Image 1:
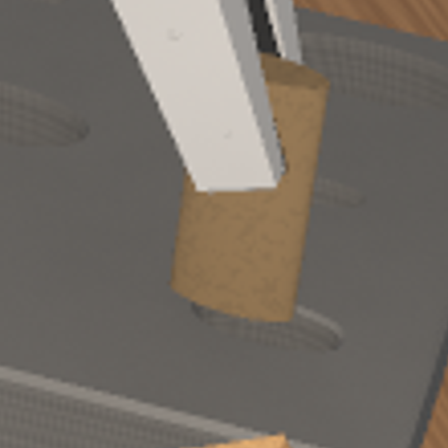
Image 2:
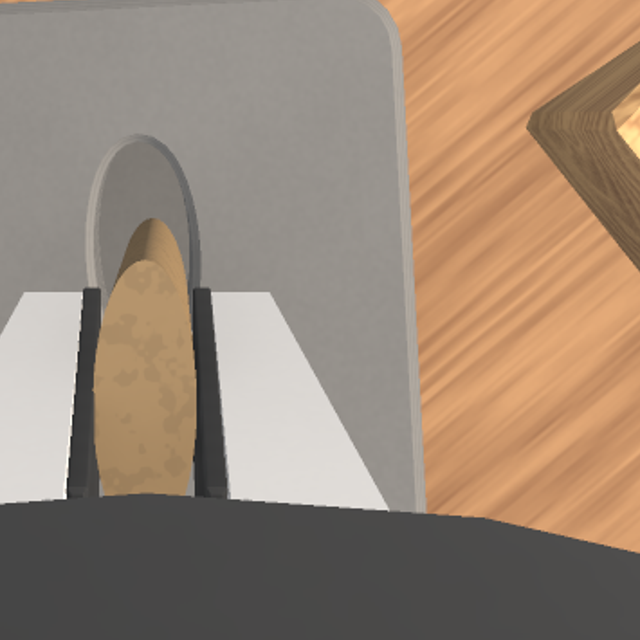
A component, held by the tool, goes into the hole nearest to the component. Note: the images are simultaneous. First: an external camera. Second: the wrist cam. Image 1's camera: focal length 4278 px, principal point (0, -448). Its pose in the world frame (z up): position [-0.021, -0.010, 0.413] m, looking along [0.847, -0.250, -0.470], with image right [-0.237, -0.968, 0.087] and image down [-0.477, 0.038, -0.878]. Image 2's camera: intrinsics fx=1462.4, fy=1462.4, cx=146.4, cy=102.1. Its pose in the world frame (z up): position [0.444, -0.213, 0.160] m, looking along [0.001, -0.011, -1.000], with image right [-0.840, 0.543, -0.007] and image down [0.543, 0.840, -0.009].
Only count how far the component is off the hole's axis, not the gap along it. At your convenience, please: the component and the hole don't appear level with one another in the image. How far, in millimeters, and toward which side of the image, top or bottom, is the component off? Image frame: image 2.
Toward the bottom, 6 mm
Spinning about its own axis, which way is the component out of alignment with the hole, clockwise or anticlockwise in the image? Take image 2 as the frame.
It's out clockwise.
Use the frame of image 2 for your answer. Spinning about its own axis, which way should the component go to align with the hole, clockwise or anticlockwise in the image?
It should go anticlockwise.
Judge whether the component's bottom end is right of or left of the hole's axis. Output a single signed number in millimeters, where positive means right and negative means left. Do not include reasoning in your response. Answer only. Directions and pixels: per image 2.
1
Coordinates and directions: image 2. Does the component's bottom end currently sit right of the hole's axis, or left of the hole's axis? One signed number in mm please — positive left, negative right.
-1
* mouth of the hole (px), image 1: (268, 321)
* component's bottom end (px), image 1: (231, 299)
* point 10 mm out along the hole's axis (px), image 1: (276, 267)
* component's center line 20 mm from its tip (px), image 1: (247, 190)
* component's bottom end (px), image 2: (152, 318)
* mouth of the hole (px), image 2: (143, 254)
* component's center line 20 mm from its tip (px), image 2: (149, 351)
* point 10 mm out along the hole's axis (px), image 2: (142, 265)
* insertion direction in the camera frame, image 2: [0.01, 0.01, 1.00]
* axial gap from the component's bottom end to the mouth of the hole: 3 mm
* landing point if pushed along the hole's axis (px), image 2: (152, 314)
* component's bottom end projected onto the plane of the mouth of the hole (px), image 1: (229, 314)
